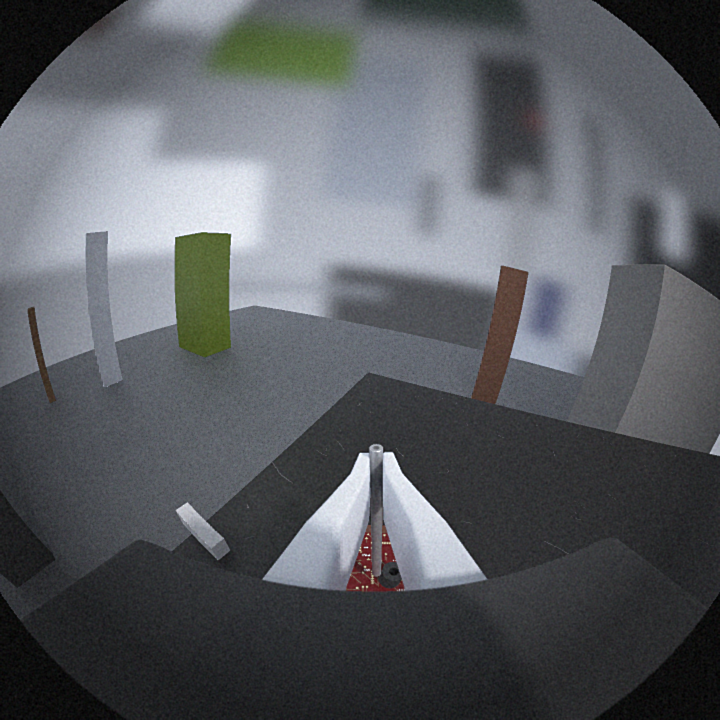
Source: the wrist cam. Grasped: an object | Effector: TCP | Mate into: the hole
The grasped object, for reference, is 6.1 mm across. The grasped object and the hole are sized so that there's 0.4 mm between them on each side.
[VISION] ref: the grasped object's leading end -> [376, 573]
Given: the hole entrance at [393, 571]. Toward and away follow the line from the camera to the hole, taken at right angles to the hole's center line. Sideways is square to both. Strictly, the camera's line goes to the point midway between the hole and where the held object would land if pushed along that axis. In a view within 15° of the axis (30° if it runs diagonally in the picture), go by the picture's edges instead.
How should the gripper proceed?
Tilt the object's top 10° to the right and 3° toward the viewer, pivoting on its lower end. Move the object 10.5 mm to the right and 7.9 mm away from the viewer. Then push it straight in.
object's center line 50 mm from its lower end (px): [376, 531]
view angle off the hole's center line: 26°
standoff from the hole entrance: 3.5 mm
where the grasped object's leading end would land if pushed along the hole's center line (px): [375, 574]
